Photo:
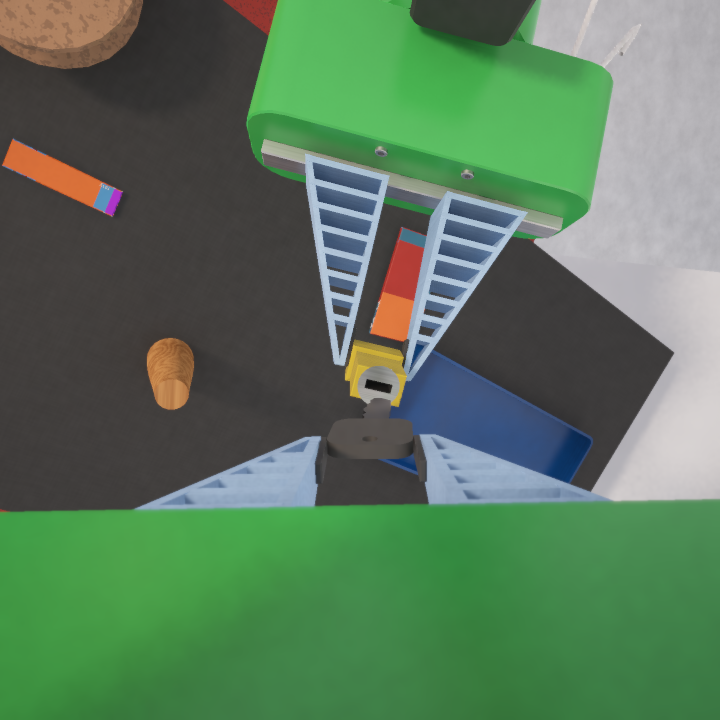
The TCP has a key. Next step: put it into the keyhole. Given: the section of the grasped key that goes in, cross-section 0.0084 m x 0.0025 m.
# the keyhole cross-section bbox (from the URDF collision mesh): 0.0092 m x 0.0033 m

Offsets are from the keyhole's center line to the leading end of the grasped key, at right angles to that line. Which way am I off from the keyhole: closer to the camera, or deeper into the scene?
Deeper into the scene.
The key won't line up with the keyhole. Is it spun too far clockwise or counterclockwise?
It's spun 15° too far counterclockwise.
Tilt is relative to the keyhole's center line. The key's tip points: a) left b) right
b
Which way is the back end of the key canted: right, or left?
It's canted left.
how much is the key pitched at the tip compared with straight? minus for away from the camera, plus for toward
-3°
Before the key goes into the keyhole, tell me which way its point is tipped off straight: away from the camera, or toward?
Away
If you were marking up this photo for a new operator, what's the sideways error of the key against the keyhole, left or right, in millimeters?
Left, 1.3 mm
